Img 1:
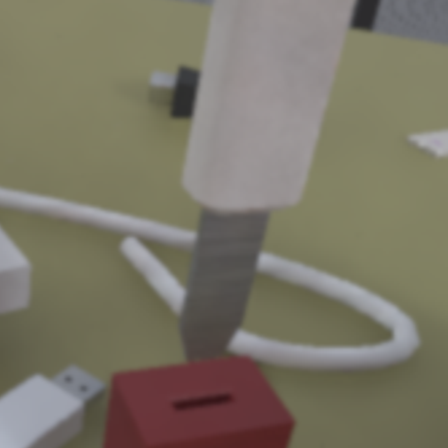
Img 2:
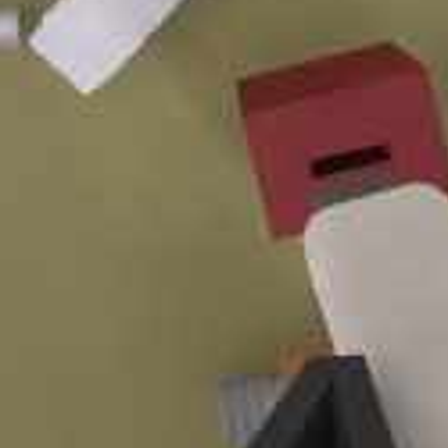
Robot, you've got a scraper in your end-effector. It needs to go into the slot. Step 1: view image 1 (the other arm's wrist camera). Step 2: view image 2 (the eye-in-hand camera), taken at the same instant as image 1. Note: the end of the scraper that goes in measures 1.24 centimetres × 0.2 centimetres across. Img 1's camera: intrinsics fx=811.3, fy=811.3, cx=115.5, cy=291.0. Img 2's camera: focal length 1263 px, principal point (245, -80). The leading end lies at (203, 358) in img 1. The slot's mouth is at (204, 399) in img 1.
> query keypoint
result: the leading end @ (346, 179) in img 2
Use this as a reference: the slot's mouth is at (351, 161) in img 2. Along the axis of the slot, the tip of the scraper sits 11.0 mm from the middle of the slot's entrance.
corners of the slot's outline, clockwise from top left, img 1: (170, 399), (230, 390), (236, 399), (176, 409)
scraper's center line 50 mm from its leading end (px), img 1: (258, 111)
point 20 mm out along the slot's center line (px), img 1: (221, 319)
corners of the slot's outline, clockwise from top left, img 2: (309, 162), (388, 142), (392, 159), (314, 179)
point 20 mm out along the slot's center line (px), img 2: (366, 189)
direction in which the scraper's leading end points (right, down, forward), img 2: [-0.05, -0.02, 1.00]
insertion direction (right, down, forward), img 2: [-0.03, -0.02, 1.00]
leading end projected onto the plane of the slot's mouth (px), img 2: (338, 164)
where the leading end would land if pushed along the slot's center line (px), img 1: (194, 401)
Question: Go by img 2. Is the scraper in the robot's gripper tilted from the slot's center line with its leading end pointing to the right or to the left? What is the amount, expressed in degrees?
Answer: left, 1 deg
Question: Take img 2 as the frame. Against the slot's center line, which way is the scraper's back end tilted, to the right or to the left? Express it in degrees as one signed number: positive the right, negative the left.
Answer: 1
